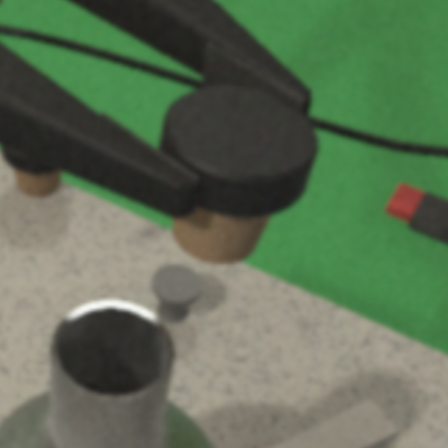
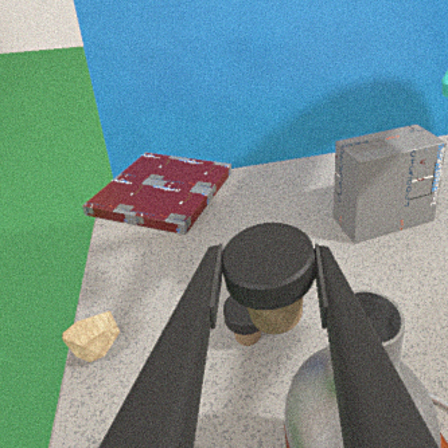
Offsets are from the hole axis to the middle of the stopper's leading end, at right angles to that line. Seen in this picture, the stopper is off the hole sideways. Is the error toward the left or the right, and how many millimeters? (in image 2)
Toward the left, 36.0 mm
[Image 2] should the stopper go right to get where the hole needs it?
yes
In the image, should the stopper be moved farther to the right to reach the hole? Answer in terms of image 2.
Yes
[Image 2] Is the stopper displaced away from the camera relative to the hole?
No
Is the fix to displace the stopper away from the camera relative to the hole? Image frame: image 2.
Yes
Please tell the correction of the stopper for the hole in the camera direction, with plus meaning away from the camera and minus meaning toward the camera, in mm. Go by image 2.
+8.6 mm
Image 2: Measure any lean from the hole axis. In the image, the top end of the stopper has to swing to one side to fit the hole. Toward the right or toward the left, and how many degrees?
Toward the right, 5.0°
